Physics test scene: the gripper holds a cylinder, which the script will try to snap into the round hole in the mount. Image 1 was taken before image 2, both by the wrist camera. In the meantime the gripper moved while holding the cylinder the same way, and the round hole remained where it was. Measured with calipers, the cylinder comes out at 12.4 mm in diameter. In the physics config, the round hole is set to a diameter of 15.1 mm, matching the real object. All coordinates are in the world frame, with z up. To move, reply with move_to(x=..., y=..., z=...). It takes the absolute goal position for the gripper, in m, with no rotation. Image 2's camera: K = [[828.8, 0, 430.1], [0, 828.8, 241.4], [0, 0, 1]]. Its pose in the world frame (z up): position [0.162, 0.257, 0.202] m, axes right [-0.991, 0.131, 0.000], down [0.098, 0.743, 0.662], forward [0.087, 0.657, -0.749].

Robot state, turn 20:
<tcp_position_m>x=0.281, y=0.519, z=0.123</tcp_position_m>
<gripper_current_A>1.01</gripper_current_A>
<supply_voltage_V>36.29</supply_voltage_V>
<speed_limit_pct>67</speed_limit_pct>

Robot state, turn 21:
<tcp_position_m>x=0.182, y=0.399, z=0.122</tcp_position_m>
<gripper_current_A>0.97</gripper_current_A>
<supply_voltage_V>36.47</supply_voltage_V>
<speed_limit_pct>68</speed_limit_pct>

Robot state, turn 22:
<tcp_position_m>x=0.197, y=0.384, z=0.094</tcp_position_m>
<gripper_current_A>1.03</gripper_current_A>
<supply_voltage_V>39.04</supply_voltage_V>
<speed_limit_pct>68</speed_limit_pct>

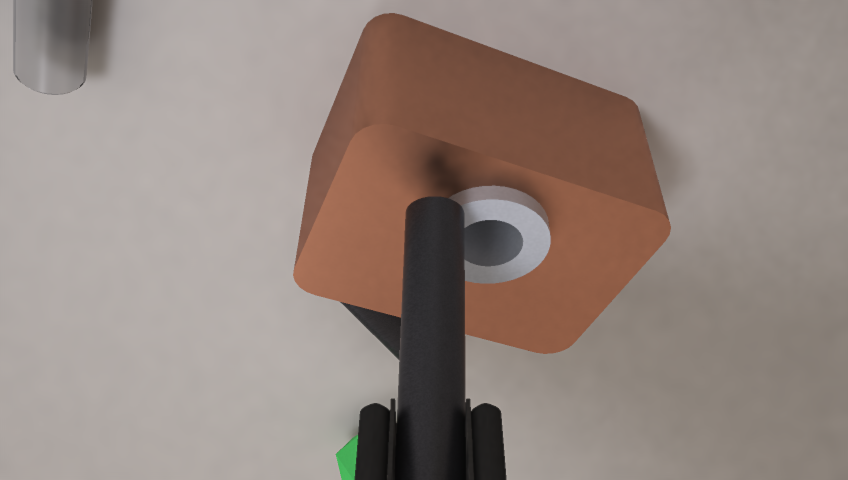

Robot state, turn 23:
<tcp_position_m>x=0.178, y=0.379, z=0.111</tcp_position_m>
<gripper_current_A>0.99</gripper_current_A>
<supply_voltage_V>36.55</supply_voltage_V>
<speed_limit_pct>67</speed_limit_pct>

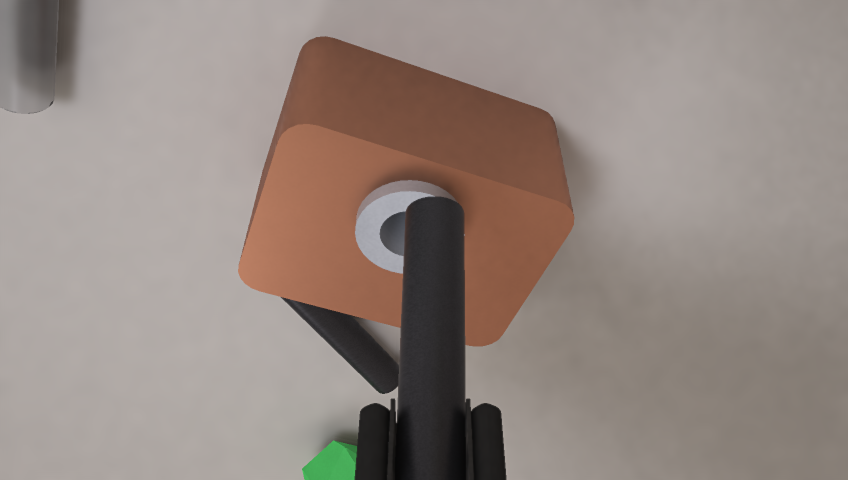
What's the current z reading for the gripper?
0.111
